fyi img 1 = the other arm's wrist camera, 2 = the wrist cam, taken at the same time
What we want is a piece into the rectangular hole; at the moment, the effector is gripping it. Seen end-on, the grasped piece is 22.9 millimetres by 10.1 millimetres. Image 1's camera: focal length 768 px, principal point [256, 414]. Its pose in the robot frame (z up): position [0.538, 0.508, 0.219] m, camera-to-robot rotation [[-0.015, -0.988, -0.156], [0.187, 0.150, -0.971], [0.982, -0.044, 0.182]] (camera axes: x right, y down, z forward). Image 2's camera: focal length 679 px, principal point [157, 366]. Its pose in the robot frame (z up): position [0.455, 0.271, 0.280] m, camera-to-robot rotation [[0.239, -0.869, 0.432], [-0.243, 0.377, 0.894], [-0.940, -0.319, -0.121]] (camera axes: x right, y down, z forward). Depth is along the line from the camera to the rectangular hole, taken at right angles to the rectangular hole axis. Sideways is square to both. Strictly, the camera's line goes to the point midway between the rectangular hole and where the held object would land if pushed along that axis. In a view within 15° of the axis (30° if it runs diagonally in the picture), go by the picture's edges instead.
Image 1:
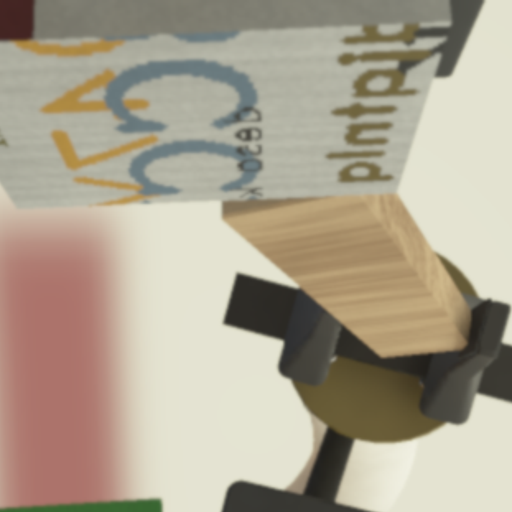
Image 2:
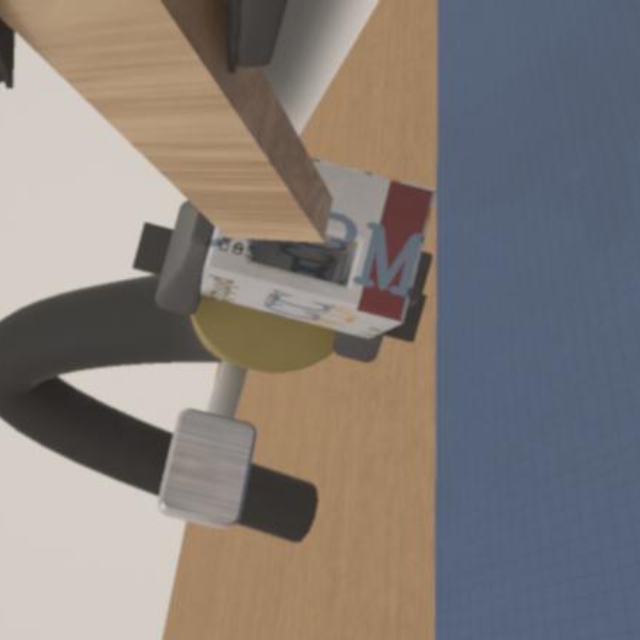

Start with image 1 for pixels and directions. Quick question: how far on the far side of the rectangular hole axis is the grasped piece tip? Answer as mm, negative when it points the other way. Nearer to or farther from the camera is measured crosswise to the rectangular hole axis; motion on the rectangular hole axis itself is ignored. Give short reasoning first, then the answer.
Image 1: leading end at [285, 174], rectangular hole at [222, 131]
Image 2: leading end at [278, 219], rectangular hole at [305, 250]
Let g be the gap along the axis, d the offset away from image 1's camera, and s the offset to the right in image 1
s ≈ 9.0 mm
In image 1 it looks 7.1 mm out along the axis: 0.55 g - 0.84 d + 0.06 s = 7.1
In image 2 it looks 2.5 mm out along the axis: 0.3 g + 0.9 d - 0.33 s = 2.5
Solving: g = 14.1 mm, d = 1.4 mm
=> 1.4
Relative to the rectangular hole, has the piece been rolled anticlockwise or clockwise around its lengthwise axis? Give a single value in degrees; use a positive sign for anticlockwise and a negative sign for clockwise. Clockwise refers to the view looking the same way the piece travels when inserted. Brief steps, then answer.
Across its leading end, its midline runs from [223, 188] to [353, 159]
Matched to the rectangular hole, that would run from [223, 192] to [353, 155]
So it's rolled about 4° anticlockwise
=> 4
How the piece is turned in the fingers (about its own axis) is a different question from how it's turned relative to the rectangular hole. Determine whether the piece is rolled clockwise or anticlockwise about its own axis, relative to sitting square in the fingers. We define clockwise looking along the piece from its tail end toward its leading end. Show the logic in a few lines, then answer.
Across its leading end, its midline runs from [223, 188] to [353, 159]
Square in the fingers, that would run from [226, 170] to [350, 179]
So it's rolled about 16° clockwise
=> clockwise
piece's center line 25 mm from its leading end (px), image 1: [341, 237]
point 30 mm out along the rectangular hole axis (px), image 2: [331, 213]
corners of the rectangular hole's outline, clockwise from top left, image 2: [262, 215], [359, 240], [348, 286], [250, 260]
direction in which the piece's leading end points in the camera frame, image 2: [0.45, 0.18, 0.88]
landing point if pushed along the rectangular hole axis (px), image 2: [270, 236]
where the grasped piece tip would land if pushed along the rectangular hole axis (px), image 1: [287, 120]
